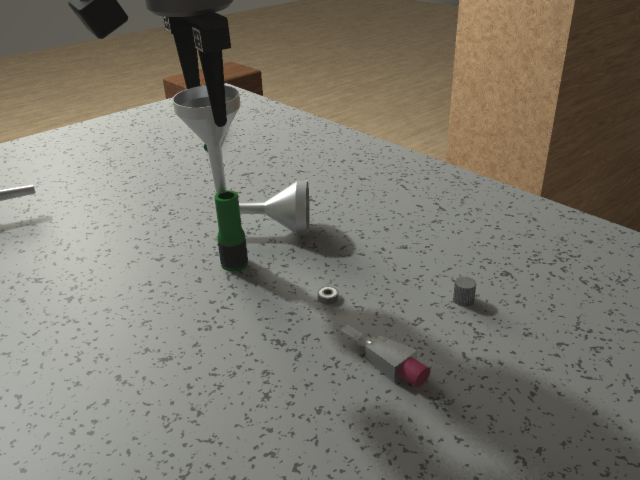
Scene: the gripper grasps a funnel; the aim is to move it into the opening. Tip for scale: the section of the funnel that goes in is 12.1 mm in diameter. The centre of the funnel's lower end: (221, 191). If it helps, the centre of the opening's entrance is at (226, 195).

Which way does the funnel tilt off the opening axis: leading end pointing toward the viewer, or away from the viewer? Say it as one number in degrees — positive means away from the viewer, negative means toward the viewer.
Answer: 1

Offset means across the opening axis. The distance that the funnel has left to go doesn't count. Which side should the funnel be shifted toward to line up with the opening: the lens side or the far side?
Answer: the lens side

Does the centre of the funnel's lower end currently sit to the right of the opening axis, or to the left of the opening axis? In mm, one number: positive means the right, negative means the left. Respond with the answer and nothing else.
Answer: -3.8

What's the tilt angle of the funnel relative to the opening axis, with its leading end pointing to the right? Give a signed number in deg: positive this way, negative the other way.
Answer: 2

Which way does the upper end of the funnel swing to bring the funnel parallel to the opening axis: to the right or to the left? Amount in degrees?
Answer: 2° right
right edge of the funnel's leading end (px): (226, 190)
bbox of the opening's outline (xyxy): [218, 191, 234, 199]
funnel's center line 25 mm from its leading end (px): (217, 165)
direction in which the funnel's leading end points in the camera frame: [0.05, 0.84, 0.54]
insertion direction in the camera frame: [0.03, 0.85, 0.52]
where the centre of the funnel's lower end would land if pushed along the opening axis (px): (221, 191)
